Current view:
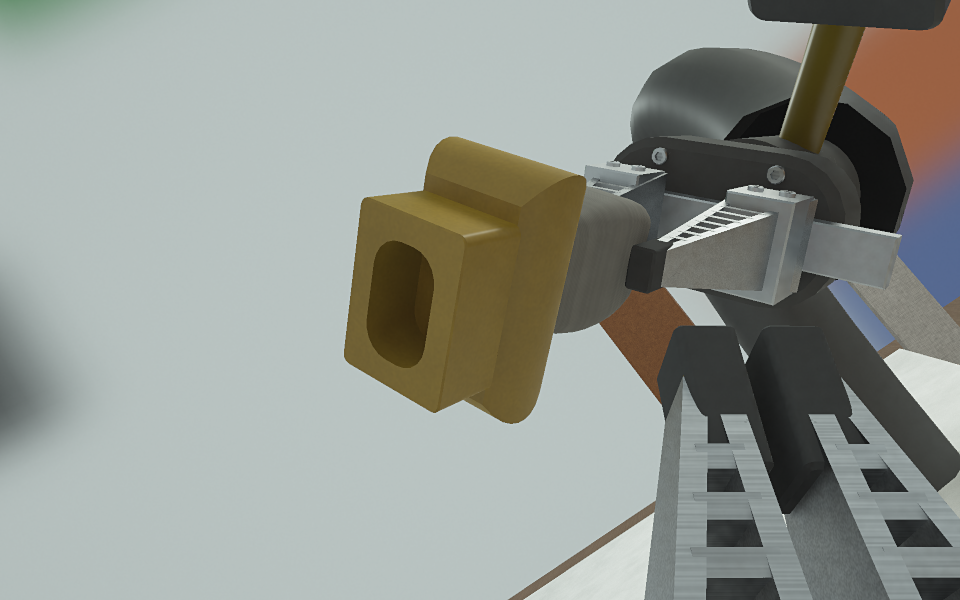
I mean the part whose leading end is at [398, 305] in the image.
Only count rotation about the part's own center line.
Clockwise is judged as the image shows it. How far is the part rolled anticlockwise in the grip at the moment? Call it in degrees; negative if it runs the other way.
-6

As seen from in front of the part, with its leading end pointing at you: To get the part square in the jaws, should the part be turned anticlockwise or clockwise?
anticlockwise

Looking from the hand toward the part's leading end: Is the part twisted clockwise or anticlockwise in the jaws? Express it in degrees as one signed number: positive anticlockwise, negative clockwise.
+6

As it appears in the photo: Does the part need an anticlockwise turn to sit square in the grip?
yes
